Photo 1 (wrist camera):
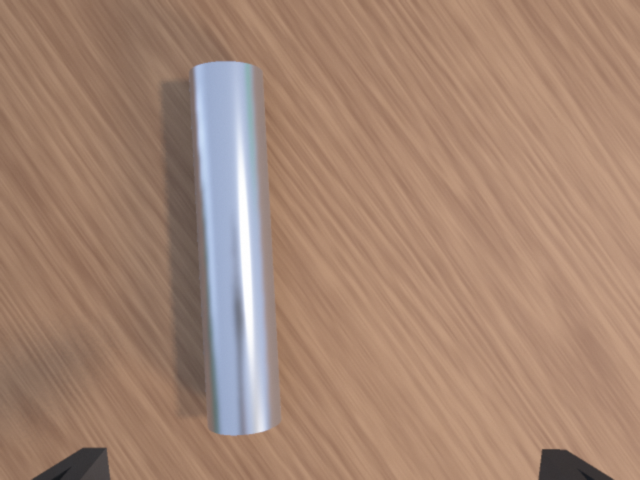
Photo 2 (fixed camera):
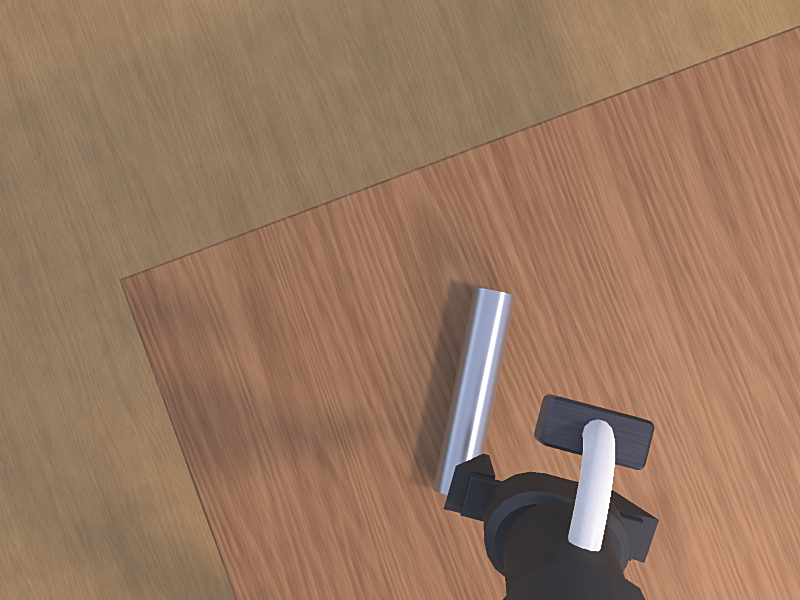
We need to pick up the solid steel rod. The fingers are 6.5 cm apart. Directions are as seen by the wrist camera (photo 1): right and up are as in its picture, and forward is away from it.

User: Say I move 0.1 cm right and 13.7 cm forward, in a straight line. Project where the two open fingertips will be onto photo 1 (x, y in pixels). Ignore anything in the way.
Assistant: (243, 328) and (404, 328)

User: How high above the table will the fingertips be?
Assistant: 2.2 cm

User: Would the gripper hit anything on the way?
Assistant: Yes

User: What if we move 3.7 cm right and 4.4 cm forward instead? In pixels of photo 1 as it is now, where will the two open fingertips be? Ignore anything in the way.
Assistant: (342, 392) and (621, 392)

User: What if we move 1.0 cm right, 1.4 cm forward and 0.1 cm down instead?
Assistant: (198, 446) and (564, 447)

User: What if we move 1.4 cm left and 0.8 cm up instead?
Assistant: (17, 423) and (445, 424)
